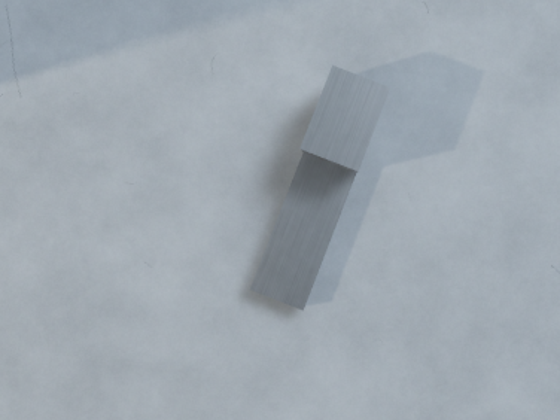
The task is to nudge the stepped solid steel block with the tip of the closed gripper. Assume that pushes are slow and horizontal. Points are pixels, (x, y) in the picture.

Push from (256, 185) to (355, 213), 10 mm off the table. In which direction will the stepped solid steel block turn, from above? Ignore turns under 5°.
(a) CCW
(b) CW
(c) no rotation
a
